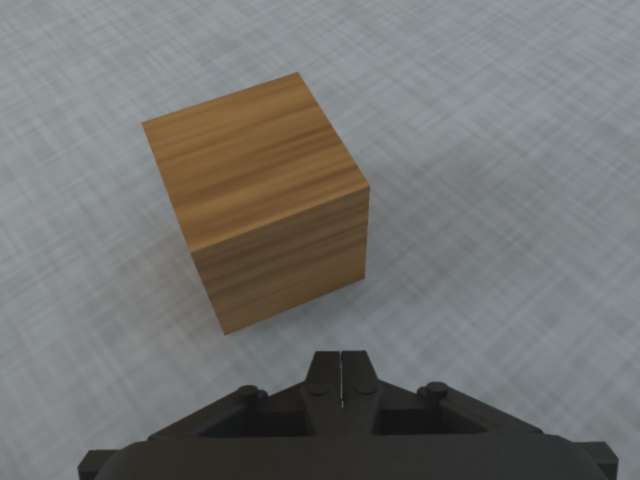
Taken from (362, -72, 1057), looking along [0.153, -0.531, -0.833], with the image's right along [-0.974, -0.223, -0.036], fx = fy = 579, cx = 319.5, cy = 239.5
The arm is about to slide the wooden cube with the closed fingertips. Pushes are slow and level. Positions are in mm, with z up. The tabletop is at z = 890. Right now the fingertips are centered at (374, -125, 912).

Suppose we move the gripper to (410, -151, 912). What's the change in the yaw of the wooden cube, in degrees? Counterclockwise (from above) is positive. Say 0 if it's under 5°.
-20

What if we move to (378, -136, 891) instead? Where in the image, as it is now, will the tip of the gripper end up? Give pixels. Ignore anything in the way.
(334, 359)

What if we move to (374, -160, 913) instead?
(365, 258)

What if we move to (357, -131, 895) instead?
(403, 386)
